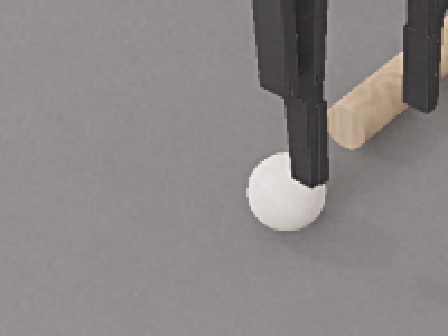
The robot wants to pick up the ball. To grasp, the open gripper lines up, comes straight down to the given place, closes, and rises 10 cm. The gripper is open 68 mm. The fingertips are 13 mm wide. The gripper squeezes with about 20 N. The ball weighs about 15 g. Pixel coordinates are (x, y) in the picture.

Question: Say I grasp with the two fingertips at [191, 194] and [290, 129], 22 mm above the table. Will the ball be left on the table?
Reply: Yes
